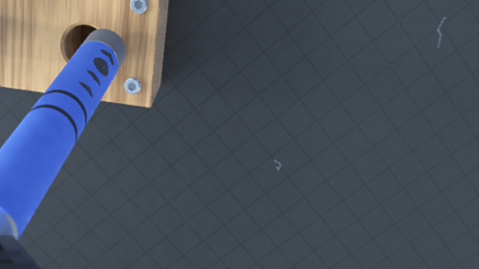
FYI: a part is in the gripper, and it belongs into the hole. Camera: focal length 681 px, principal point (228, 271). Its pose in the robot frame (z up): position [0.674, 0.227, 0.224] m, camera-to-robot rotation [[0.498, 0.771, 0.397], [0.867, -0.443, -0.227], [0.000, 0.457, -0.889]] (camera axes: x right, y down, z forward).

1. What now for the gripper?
Swing the part's tail end 5° to the right and 9° toward the top of the picture, pivoting on its leading end. Move the part 6 mm to the left. Then push it straight in.
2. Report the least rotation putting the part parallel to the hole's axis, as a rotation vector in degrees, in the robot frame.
[-9, -6, 0]
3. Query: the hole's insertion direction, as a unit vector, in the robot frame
[0.00, 0.00, -1.00]
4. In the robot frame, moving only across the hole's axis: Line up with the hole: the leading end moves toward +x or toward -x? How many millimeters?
-x, 3 mm
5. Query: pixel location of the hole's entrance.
(85, 48)
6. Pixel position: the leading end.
(106, 48)
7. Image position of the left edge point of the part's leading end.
(90, 48)
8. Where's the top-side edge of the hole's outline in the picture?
(83, 25)
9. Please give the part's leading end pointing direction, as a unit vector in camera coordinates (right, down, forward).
[0.08, -0.59, 0.80]
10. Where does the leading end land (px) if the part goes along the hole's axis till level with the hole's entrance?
(108, 46)
